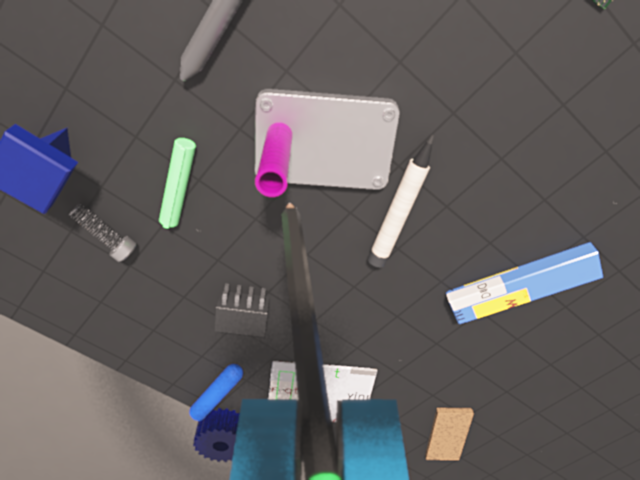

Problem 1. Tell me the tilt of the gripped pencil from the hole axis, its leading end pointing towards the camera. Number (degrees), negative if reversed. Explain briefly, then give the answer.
If it were straight, the gripped pencil would be seen about 30° from end-on
It's seen about 28° from end-on
Its tail end leans 30 - 28 = 2° closer to the camera, so its leading end points farther from the camera
Answer: -2
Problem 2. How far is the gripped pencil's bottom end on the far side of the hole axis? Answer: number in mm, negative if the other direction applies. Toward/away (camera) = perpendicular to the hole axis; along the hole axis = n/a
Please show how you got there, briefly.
Leading end at [289, 203], hole at [271, 182]
Gap along the axis ≈ 9.8 mm
Pushed straight in, it lands at [290, 192]
Its miss has a component of 7.0 px farther from the camera
Scale that way ≈ 2.0 px/mm
Offset = 7.0 / 2.0 = 3.5 mm
Answer: 3.5
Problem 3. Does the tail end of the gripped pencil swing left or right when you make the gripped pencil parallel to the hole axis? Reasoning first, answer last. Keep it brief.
Leading end at [289, 203]
50 mm back along its center line: [297, 270]
If it were straight, that would be at [282, 275]
The difference has a component of 14.5 px right
At about 2.9 px/mm, that's 14.5 / 2.9 = 5.0 mm
Its tail end leans asin(5.0 / 50) = 6° that way, so its leading end points left
Answer: Left
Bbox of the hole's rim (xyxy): [258, 171, 283, 193]
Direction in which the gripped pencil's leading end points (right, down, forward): [-0.11, -0.52, 0.85]
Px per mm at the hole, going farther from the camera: 2.0
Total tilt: 7°
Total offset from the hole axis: 9.8 mm
